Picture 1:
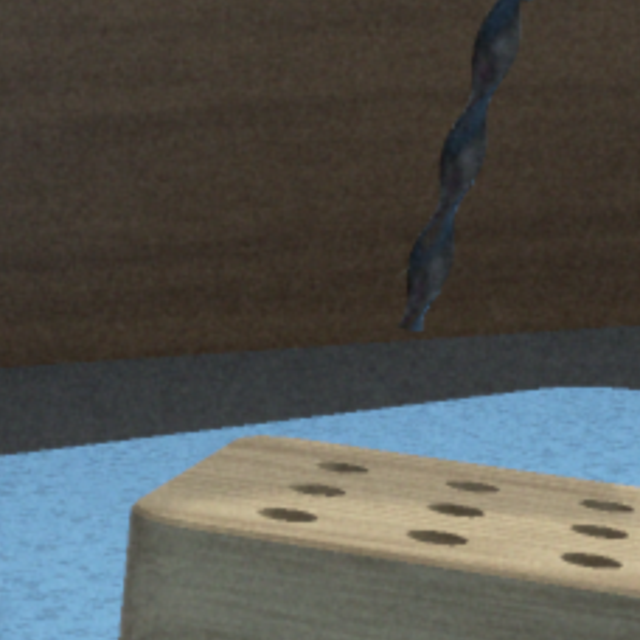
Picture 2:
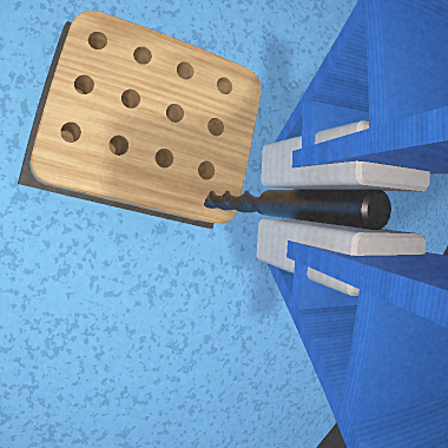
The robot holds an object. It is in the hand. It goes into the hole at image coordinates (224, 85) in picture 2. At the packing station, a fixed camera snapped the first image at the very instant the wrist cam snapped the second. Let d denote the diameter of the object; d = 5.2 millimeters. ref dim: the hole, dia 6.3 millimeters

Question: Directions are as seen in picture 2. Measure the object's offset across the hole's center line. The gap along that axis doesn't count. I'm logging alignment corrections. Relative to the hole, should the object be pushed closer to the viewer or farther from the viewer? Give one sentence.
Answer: It should be pushed farther from the viewer.
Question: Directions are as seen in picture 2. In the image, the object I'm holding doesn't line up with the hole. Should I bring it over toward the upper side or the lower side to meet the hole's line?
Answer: upper
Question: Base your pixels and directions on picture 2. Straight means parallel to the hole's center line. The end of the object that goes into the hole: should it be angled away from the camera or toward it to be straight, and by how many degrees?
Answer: Toward the camera, 9°
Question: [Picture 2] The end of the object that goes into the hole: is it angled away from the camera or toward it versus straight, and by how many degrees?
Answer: Away from the camera, 9°
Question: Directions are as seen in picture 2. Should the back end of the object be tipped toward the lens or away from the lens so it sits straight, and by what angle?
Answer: Away from the lens, 9°
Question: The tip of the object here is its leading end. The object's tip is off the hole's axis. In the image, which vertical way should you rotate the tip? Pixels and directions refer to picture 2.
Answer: Up
